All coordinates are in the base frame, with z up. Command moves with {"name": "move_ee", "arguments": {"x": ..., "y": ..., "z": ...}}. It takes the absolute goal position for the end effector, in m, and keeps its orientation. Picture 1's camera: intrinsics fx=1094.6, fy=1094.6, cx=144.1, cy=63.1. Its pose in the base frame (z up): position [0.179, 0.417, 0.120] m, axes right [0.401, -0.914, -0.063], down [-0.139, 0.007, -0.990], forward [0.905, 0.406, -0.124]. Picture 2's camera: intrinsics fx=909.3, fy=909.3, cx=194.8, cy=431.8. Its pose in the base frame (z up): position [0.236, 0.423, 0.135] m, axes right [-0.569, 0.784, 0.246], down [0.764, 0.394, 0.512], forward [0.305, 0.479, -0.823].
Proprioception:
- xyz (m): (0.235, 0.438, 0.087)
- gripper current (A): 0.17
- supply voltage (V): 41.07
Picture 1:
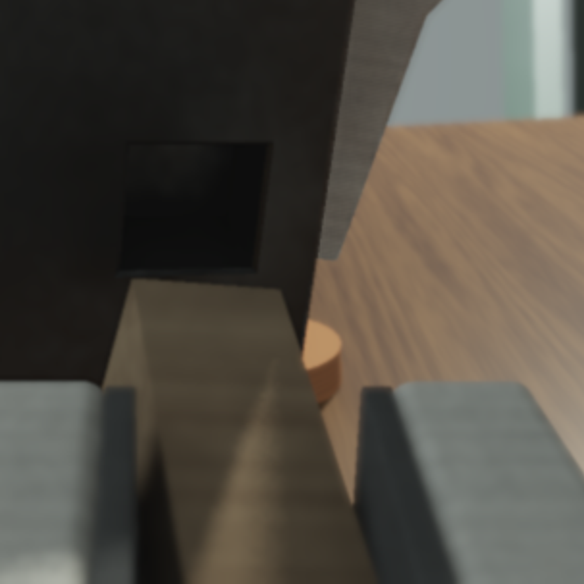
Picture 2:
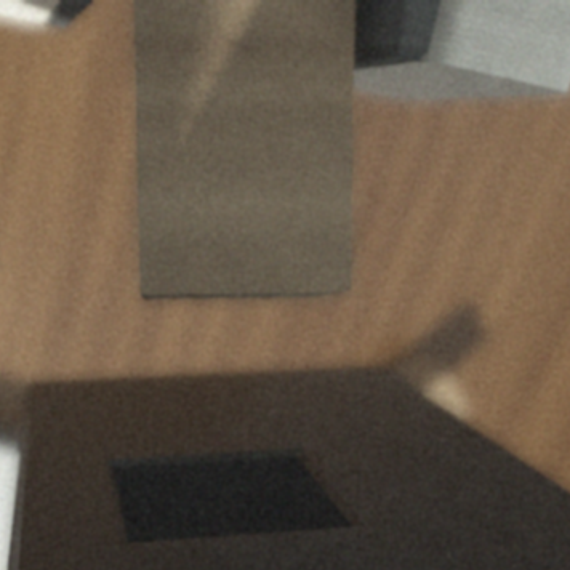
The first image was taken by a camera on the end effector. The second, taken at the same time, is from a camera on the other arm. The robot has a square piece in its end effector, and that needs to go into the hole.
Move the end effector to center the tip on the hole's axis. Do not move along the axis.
{"name": "move_ee", "arguments": {"x": 0.235, "y": 0.436, "z": 0.092}}
